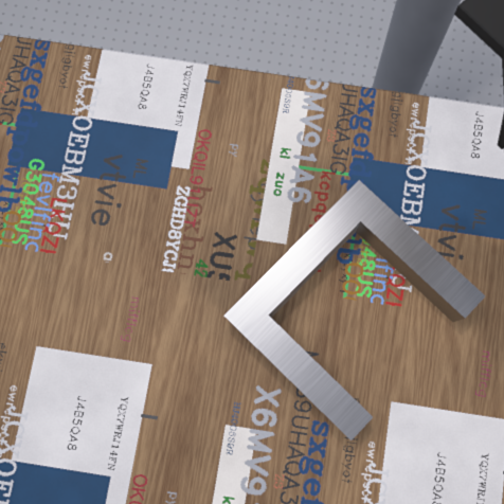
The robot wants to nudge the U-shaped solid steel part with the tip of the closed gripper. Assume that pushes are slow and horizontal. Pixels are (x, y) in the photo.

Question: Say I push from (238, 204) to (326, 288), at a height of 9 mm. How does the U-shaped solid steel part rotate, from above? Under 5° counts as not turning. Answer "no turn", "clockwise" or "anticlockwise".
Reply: no turn
